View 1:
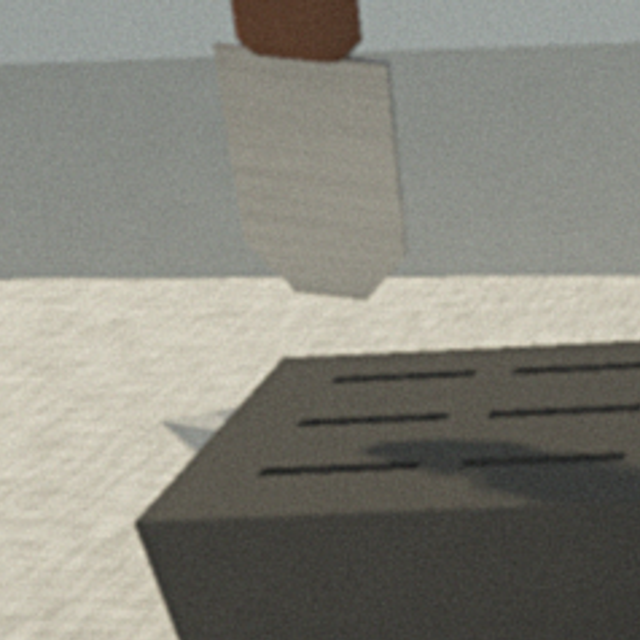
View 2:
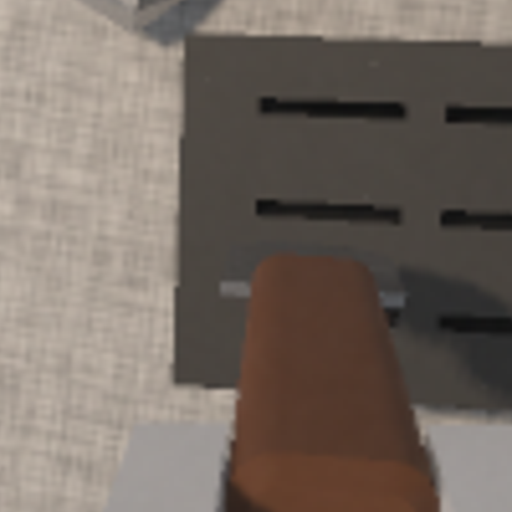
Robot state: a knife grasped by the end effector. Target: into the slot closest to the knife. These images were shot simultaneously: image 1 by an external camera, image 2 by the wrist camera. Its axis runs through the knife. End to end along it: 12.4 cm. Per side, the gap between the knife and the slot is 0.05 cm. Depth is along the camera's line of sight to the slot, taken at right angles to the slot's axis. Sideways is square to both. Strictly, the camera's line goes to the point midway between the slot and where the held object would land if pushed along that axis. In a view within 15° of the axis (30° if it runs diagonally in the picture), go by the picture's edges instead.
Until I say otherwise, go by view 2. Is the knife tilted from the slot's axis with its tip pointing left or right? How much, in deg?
Left, 9°
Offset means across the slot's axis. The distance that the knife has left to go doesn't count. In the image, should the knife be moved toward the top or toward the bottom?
Top
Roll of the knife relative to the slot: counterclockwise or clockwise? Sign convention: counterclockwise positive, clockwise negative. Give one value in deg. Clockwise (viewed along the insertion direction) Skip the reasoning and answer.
-2
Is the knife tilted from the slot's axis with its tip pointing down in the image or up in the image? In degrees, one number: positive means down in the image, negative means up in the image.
-3
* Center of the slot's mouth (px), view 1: [373, 419]
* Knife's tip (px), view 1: [332, 295]
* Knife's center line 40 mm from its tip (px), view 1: [298, 30]
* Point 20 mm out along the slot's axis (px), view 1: [343, 306]
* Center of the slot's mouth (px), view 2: [327, 211]
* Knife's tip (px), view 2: [309, 246]
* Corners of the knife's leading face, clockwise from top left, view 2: [273, 240], [345, 246], [344, 251], [273, 246]
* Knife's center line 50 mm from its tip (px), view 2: [314, 316]
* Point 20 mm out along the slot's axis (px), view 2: [312, 224]
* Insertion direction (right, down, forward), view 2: [0.19, -0.03, 0.98]
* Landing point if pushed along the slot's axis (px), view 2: [326, 229]
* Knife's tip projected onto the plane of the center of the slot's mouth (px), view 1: [367, 427]
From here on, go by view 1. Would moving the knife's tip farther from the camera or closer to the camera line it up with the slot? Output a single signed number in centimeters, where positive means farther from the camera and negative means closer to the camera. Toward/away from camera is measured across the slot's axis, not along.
0.29
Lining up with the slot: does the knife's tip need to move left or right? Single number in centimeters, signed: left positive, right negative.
-0.13
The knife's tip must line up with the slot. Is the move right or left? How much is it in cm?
Right, 0.13 cm
